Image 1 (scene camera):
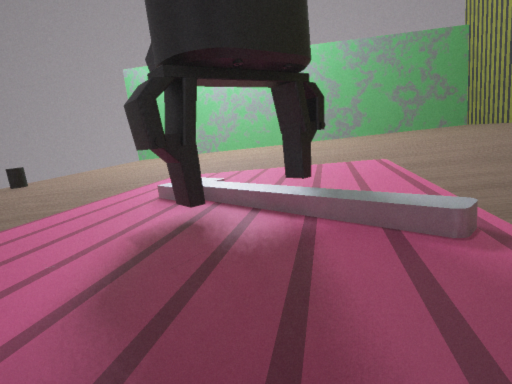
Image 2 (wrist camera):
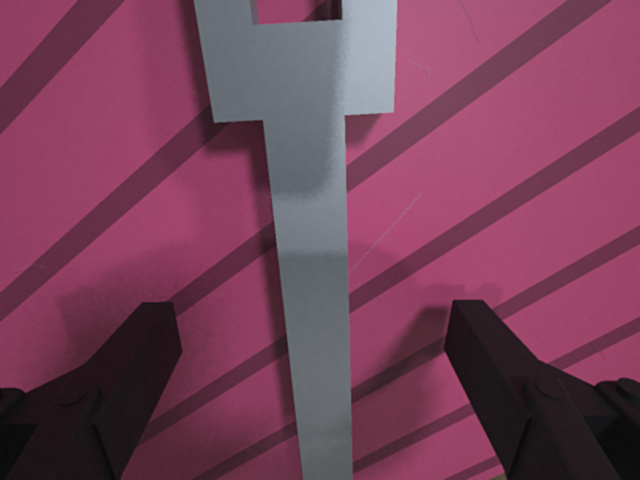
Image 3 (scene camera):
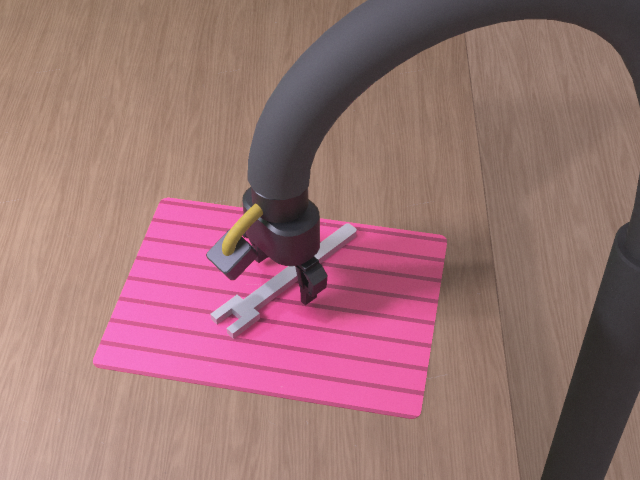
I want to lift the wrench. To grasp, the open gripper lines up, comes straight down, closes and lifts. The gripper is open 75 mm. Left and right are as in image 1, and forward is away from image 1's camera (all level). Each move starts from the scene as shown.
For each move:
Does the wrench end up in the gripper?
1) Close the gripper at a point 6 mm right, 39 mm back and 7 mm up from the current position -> No.
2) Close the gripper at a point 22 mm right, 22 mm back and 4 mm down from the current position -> Yes.
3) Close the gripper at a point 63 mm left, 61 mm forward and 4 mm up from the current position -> No.
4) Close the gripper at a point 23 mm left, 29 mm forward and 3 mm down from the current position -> Yes.
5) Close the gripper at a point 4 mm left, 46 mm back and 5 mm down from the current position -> No.
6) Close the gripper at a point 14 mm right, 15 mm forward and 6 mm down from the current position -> Yes.
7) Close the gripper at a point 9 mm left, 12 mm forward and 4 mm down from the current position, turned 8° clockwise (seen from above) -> Yes.
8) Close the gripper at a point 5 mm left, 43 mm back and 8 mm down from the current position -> No.
